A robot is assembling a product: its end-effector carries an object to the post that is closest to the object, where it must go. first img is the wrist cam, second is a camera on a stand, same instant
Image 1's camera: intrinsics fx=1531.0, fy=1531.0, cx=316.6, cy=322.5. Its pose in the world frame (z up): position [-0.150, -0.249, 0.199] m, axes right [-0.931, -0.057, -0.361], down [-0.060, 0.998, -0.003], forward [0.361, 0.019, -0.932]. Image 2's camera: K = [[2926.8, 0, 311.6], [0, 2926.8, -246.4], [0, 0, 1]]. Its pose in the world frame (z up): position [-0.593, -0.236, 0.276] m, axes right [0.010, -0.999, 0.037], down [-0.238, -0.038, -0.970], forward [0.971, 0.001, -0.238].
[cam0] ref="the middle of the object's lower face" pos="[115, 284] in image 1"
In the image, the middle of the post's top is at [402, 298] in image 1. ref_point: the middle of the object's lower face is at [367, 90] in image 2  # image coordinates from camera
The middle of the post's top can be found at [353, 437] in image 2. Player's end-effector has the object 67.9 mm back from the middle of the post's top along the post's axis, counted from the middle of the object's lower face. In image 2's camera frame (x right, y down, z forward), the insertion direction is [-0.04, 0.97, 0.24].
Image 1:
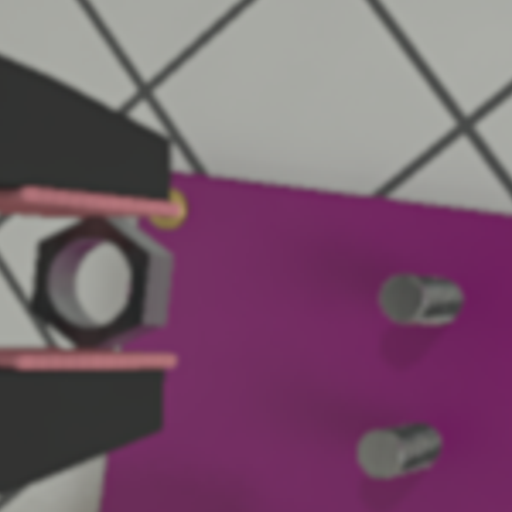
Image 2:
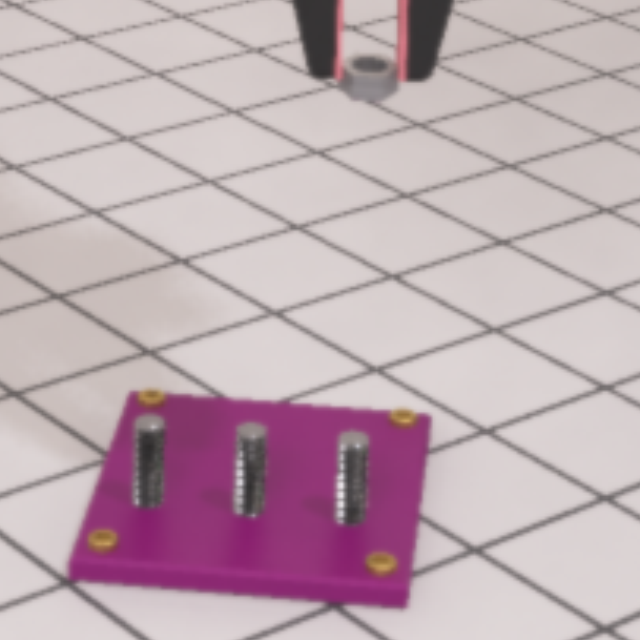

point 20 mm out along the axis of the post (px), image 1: [346, 295]
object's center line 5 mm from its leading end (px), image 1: [90, 282]
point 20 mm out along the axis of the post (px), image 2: [358, 338]
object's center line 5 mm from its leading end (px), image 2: [369, 65]
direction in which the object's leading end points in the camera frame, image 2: [-0.05, 0.94, 0.33]
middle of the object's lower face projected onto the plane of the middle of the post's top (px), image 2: [352, 432]
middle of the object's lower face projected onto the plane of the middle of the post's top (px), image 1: [384, 299]
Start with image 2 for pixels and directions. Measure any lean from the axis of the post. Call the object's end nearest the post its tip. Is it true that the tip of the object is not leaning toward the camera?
Yes
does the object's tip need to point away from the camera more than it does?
no
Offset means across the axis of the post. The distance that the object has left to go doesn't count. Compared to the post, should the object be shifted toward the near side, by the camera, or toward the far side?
Toward the near side, 2.3 mm.
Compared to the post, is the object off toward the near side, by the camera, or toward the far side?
Toward the far side, 2.3 mm.
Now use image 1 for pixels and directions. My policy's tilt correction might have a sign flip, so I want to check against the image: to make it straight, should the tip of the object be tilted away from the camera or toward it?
The tip should be tilted toward the camera.
